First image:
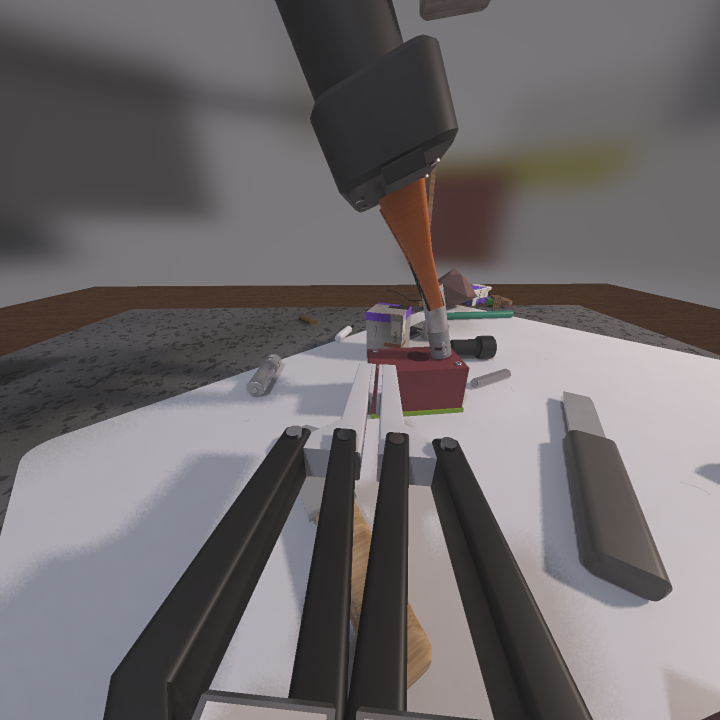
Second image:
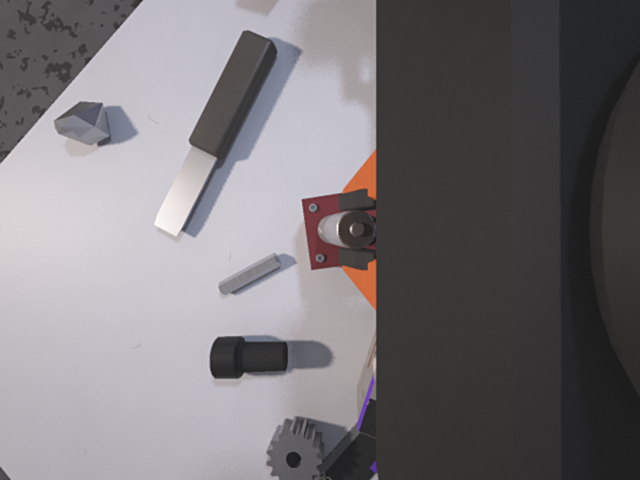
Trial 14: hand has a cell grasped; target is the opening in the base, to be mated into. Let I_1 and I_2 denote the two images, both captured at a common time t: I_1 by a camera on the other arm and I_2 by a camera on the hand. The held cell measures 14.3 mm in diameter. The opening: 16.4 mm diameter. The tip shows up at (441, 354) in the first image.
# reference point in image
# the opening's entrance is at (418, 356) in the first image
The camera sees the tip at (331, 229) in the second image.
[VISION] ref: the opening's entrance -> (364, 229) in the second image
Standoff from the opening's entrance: 1.7 mm
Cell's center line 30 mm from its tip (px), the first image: (435, 315)
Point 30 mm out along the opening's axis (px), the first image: (422, 316)
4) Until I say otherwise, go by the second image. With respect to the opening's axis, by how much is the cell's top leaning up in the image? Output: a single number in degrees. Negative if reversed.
-2
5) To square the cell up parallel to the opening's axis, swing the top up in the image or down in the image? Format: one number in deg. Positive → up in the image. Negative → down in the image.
2
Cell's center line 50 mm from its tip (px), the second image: (356, 229)
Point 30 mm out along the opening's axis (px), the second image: (367, 227)
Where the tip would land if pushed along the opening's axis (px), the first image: (440, 356)
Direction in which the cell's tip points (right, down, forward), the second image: [-0.12, 0.01, 0.99]
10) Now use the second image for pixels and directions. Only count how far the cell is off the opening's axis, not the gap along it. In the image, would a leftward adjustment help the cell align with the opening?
No
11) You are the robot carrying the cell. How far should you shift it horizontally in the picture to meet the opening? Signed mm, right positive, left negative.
+16.3 mm
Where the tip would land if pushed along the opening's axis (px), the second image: (332, 229)
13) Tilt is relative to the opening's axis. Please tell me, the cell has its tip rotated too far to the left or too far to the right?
Too far to the left.
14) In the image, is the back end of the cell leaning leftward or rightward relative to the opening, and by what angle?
Rightward, 14°
